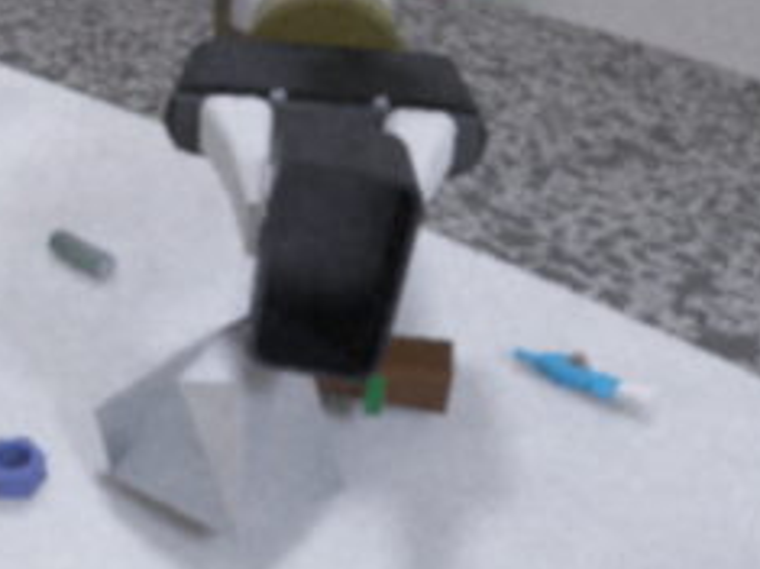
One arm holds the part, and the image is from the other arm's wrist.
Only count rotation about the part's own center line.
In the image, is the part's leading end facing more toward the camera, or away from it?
Toward
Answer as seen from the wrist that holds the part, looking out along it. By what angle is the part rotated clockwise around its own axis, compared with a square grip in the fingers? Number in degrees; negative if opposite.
-5.4
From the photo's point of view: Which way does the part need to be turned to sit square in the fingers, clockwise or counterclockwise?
Counterclockwise
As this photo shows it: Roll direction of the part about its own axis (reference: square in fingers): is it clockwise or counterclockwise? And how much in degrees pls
Clockwise, 5.4°
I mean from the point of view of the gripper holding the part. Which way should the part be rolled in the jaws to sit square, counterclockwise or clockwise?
Clockwise
